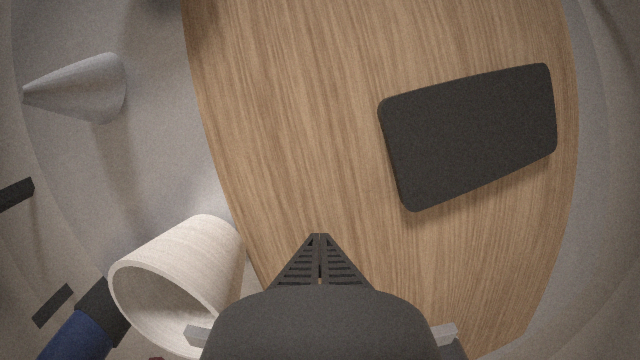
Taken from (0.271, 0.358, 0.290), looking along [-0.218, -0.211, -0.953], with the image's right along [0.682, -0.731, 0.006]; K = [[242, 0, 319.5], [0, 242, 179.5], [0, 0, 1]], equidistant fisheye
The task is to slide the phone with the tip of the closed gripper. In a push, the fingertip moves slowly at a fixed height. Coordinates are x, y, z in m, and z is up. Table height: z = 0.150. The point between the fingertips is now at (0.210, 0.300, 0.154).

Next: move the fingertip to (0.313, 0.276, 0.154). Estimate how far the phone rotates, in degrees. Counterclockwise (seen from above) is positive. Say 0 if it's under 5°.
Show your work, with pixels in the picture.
The push goes from (319, 239) to (456, 152).
In the picture, it goes mostly right.
The center of mass is at (490, 127).
The push's line passes through the center of mass.
Pushing right, through the center of mass, slides it with almost no turn.
Answer: 0

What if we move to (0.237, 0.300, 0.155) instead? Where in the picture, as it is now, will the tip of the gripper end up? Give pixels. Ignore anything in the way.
(349, 212)
